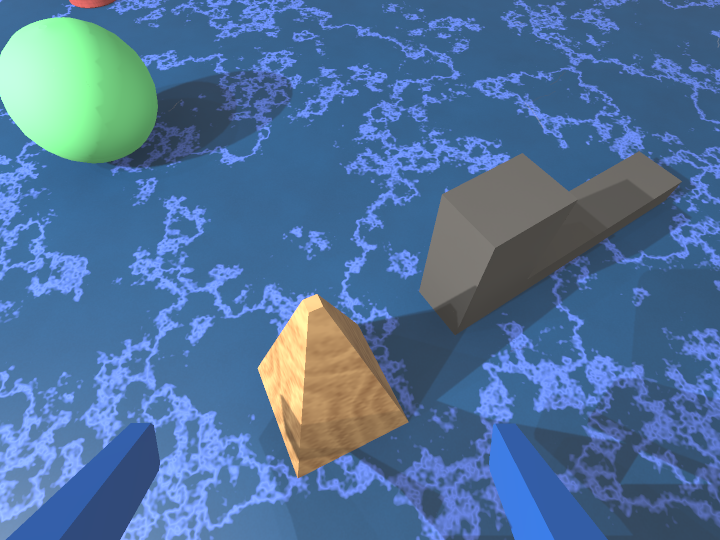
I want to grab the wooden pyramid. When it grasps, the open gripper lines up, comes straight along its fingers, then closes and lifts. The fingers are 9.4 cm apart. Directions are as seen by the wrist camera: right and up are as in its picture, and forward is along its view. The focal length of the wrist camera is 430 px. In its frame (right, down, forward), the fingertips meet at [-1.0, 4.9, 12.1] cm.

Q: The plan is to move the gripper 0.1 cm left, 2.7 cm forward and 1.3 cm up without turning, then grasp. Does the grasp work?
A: Yes

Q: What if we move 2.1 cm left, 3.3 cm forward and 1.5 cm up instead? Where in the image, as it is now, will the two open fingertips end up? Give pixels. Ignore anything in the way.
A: [143, 364] and [405, 365]

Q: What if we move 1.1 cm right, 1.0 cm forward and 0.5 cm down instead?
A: [209, 446] and [517, 447]
